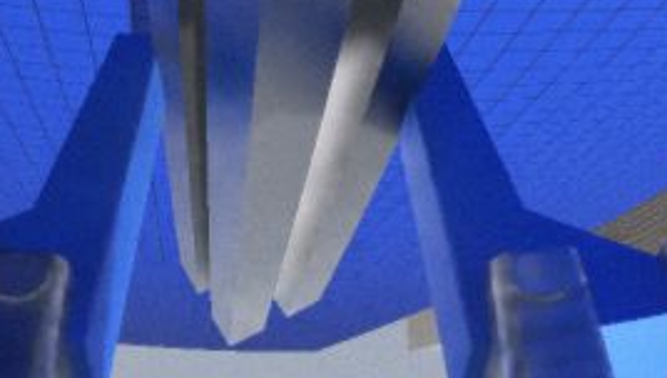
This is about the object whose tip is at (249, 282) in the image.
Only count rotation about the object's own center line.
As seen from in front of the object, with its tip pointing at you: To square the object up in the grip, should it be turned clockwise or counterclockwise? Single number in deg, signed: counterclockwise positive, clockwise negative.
+30.5
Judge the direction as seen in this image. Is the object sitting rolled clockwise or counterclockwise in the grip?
Counterclockwise
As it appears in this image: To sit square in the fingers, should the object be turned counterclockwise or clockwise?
Clockwise
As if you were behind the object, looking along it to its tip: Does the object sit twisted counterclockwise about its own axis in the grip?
Yes
